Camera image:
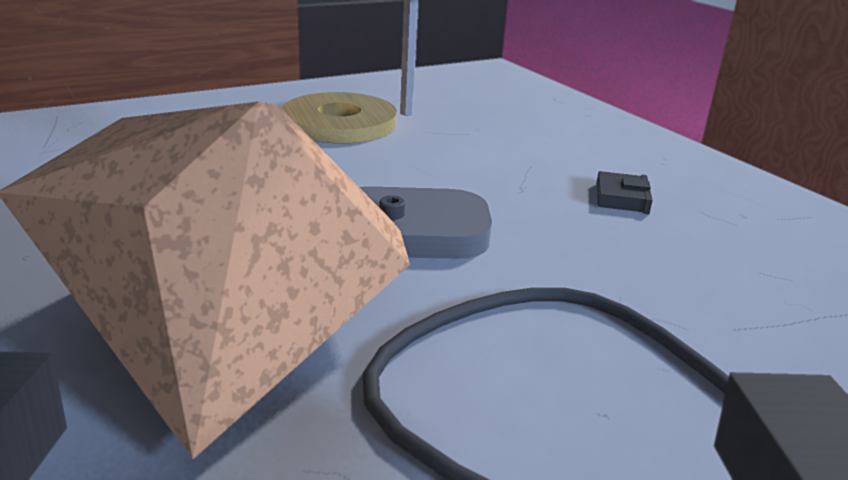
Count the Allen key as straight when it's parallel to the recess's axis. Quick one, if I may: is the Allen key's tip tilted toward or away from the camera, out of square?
Away
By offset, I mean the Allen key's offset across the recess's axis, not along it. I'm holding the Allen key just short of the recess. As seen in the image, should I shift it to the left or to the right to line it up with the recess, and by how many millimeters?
To the left, 3.1 mm
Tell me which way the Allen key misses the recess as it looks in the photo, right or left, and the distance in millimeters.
Right, 3.1 millimeters
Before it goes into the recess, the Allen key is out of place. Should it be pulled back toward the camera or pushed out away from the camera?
Pushed out
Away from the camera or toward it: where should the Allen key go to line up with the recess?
Away from it
